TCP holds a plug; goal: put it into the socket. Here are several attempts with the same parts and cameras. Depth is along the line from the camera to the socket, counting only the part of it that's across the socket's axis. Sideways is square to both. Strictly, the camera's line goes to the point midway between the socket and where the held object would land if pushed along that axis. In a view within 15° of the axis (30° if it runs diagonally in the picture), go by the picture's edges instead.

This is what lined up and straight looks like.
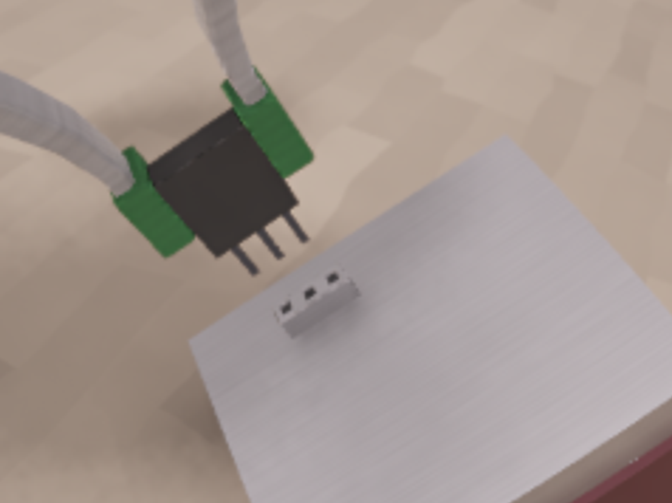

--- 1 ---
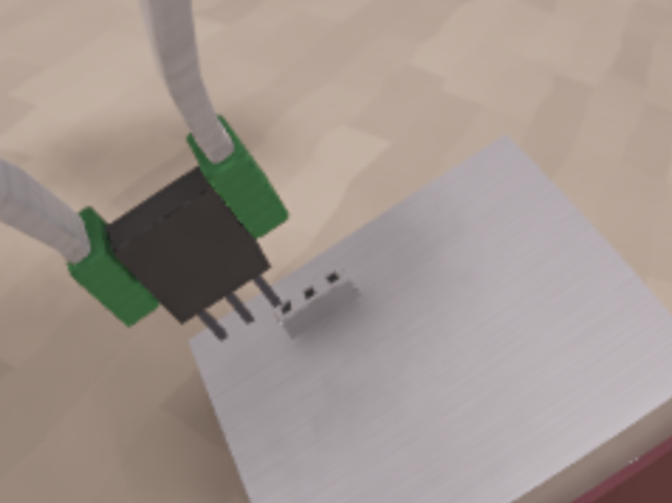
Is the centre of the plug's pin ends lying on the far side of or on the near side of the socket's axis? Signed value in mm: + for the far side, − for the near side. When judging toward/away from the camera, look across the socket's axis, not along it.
-10

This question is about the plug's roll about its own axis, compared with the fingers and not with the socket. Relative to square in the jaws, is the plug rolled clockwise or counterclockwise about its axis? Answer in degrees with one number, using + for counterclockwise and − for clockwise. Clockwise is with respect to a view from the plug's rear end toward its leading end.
0

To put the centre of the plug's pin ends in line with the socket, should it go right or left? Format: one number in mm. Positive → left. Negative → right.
-11

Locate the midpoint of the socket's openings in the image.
[308, 292]

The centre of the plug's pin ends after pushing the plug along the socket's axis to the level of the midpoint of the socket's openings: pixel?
[291, 364]

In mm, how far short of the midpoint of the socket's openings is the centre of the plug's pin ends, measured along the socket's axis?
15 mm
